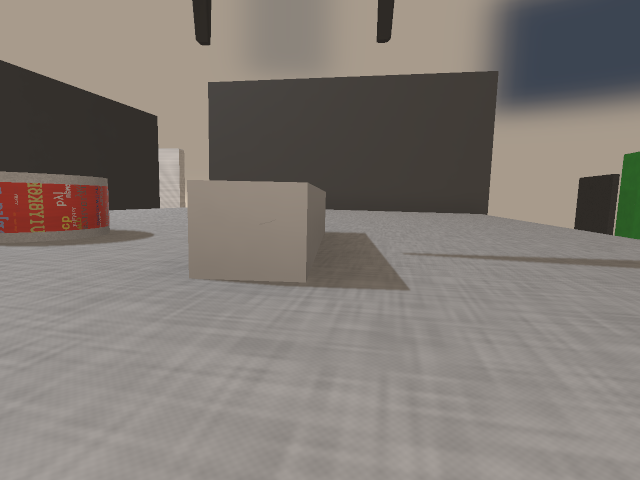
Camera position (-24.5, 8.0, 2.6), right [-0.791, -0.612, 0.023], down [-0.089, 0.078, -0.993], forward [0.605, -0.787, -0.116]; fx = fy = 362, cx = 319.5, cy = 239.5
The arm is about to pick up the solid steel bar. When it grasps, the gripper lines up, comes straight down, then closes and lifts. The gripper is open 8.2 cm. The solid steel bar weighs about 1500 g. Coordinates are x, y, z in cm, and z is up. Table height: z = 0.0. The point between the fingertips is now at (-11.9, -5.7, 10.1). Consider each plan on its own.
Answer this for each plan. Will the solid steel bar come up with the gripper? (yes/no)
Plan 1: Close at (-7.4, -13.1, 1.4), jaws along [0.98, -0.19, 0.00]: no
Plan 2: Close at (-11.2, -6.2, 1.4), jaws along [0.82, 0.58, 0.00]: yes
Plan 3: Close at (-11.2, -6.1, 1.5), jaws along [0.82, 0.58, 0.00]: yes
